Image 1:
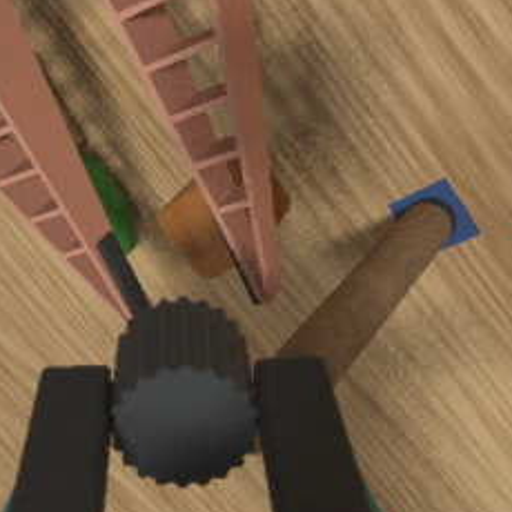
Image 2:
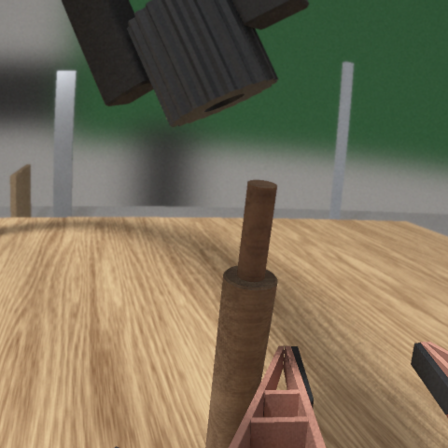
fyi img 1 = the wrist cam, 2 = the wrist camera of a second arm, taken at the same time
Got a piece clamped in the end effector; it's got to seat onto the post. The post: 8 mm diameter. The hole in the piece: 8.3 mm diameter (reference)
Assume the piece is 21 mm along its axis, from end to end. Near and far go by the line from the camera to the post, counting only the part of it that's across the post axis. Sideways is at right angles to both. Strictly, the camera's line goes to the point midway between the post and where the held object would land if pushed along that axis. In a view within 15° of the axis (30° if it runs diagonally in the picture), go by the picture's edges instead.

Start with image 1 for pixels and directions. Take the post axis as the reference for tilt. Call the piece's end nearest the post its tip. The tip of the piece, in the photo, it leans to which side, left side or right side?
left
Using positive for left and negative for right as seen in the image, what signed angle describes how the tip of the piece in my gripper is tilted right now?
26°
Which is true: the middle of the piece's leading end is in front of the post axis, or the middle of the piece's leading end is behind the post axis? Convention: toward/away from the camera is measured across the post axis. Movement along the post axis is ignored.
In front
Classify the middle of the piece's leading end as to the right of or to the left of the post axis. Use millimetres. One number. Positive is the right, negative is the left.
-19.7
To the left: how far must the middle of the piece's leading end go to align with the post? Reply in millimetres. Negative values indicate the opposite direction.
-19.7
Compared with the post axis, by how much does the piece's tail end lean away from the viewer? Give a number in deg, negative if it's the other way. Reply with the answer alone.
-20
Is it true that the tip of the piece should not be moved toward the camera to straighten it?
No
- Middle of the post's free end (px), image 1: x=246, y=439
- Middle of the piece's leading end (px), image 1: x=181, y=354
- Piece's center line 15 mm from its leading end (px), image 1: x=183, y=405
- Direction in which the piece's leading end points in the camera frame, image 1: [0.01, -0.49, 0.87]
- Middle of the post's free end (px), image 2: x=262, y=183
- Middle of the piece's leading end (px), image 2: x=224, y=103
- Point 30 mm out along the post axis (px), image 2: x=276, y=70
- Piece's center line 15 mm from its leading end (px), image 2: x=193, y=34
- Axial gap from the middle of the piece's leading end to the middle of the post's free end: 23.2 mm
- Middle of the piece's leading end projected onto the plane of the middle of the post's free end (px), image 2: x=213, y=217
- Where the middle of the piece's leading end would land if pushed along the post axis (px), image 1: x=243, y=298
